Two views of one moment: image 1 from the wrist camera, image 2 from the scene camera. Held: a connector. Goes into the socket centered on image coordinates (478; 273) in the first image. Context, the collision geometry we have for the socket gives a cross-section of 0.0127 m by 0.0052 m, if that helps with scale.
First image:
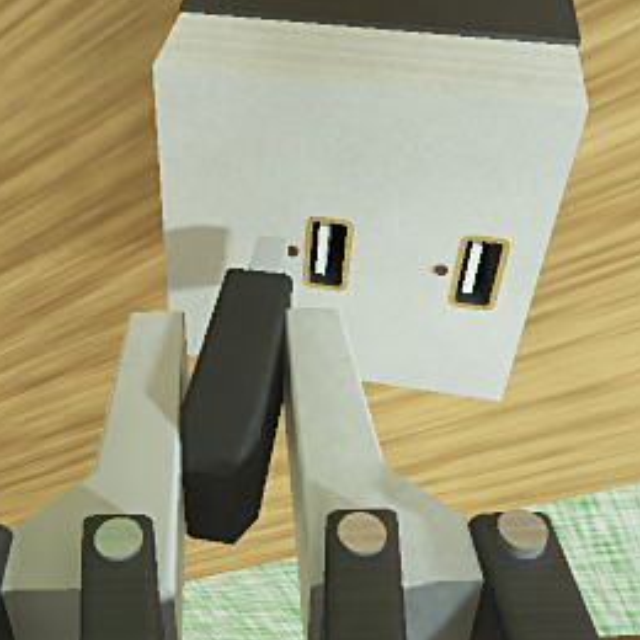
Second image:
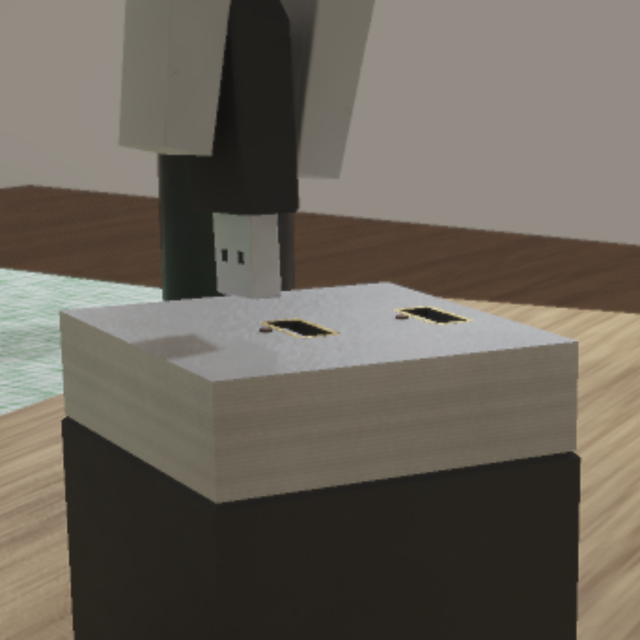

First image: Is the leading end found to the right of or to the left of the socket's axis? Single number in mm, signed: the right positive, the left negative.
-30.1

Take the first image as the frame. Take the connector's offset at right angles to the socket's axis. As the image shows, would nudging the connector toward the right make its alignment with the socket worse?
No

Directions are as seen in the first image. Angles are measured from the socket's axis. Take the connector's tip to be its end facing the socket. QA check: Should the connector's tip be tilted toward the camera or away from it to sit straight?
The tip should be tilted 4° toward the camera.

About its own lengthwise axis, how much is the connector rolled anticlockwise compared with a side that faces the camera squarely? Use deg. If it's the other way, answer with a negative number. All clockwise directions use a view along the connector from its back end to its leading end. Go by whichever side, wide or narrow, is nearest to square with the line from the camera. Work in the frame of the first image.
11

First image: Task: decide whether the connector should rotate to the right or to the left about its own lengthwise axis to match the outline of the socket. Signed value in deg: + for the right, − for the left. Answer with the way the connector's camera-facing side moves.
2

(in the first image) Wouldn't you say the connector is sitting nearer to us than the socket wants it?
Yes

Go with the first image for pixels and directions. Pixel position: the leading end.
(273, 268)

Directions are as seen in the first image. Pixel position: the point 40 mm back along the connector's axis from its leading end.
(217, 478)

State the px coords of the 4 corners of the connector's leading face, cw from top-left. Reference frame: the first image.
(258, 234), (288, 237), (287, 300), (258, 297)

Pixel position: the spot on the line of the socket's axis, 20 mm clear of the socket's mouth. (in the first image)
(479, 373)

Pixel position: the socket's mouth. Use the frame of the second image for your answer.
(432, 315)

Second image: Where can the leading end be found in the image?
(249, 295)

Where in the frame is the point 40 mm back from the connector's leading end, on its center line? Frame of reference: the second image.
(232, 8)

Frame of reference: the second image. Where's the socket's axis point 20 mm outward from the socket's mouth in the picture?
(432, 183)

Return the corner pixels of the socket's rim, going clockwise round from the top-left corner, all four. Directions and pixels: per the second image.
(397, 310), (427, 307), (468, 320), (438, 323)

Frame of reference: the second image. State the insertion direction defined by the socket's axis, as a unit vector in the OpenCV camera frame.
[-0.02, 0.96, 0.29]

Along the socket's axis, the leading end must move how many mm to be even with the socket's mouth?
5.4 mm

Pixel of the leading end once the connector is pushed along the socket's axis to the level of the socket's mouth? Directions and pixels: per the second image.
(250, 331)

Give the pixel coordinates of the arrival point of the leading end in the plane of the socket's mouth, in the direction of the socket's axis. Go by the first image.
(278, 245)

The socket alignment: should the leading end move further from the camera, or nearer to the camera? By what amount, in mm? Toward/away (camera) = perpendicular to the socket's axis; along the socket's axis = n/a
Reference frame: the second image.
further, 13.1 mm

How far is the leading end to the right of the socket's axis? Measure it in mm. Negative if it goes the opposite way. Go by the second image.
-27.1

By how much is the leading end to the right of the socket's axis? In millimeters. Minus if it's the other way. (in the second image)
-27.1
